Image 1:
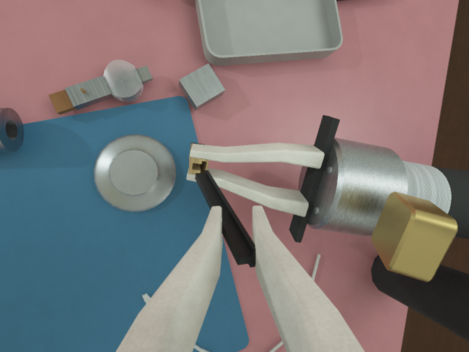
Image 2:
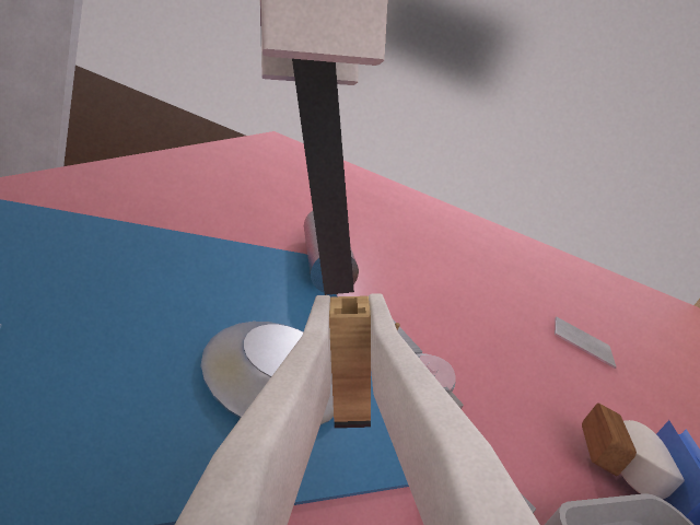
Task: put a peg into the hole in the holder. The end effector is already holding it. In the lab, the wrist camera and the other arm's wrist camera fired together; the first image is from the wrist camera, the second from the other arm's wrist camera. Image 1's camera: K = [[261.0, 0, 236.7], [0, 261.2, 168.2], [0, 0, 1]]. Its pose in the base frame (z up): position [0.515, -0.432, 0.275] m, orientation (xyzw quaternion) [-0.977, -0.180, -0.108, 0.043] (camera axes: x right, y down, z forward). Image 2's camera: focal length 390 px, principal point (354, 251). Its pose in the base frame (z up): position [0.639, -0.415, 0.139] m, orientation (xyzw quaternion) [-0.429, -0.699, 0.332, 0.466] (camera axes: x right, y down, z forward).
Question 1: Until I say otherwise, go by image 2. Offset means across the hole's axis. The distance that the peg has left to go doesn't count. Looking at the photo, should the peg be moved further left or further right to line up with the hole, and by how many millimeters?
Further right, 3.2 mm
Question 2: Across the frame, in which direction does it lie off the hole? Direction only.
left
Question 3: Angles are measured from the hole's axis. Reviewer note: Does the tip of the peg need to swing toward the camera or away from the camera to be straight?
The tip needs to swing 12° toward the camera.
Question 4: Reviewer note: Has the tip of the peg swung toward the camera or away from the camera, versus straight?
The tip has swung 12° away from the camera.
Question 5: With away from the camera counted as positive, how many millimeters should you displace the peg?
1.8 mm
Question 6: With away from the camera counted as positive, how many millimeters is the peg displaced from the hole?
-1.8 mm
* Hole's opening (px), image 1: (199, 167)
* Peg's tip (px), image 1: (201, 175)
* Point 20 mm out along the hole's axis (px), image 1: (200, 177)
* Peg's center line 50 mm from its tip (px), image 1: (222, 213)
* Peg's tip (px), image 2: (338, 285)
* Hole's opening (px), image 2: (349, 305)
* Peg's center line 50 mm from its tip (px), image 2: (321, 123)
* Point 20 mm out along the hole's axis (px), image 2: (348, 248)
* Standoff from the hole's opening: 8.5 mm
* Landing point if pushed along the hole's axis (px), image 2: (339, 308)
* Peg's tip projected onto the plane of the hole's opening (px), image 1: (200, 171)
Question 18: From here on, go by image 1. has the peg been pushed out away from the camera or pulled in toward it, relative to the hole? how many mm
pushed out away from the camera, 3.6 mm
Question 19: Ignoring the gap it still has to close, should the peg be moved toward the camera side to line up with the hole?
Yes
